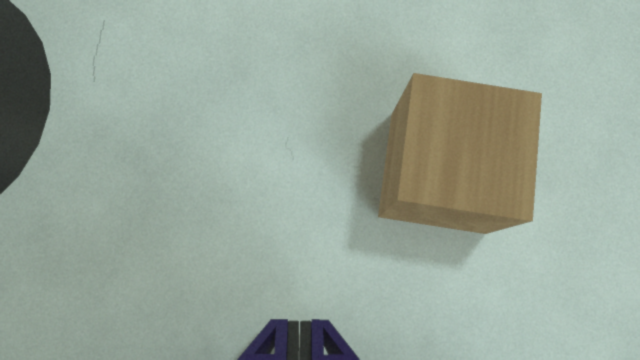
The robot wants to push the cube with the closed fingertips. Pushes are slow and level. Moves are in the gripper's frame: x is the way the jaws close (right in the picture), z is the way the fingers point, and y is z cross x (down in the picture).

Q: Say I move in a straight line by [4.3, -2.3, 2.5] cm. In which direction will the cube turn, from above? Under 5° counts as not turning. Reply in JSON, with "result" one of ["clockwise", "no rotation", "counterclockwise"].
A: {"result": "counterclockwise"}

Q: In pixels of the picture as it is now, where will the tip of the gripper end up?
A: [485, 175]

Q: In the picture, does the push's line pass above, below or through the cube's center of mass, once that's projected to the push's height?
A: Below it
